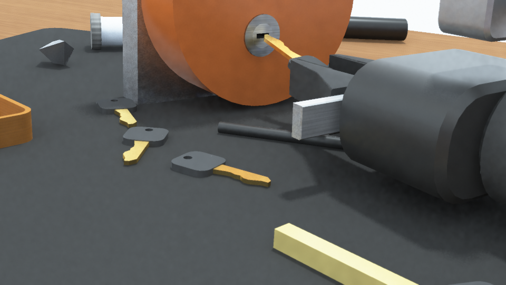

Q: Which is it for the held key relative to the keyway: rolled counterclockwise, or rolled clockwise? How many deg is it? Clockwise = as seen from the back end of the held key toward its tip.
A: 1 degree counterclockwise
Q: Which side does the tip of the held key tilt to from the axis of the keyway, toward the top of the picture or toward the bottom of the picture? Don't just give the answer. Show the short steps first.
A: Tip at (265, 36)
20 mm back along its center line: (290, 53)
If it were straight, that would be at (287, 42)
The difference has a component of 10.0 px toward the bottom of the picture
At about 1.93 px/mm, that's 10.0 / 1.93 = 5.2 mm
Its back end leans asin(5.2 / 20) = 15° that way, so its tip points toward the top of the picture
So: Up
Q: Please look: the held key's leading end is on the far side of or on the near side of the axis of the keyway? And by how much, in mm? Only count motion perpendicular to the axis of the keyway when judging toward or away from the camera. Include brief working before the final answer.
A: Tip at (265, 36), keyway at (262, 35)
Gap along the axis ≈ 1.5 mm
Pushed straight in, it lands at (264, 35)
Its miss has a component of 1.2 px to the far side
Scale that way ≈ 1.47 px/mm
Offset = 1.2 / 1.47 = 0.8 mm
So: 0.8 mm to the far side
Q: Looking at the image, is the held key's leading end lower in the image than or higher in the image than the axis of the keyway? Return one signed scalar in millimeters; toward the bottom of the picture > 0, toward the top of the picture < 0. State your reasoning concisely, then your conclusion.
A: Tip at (265, 36), keyway at (262, 35)
Gap along the axis ≈ 1.5 mm
Pushed straight in, it lands at (264, 35)
Its miss has a component of 0.5 px toward the top of the picture
Scale that way ≈ 1.86 px/mm
Offset = 0.5 / 1.86 = 0.3 mm
So: -0.3
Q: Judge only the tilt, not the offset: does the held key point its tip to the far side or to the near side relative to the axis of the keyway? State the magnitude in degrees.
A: 14 degrees to the near side
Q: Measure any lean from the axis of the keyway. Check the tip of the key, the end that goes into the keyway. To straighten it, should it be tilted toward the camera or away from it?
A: Away from it
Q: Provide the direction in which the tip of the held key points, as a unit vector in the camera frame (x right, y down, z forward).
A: [-0.64, -0.55, 0.53]
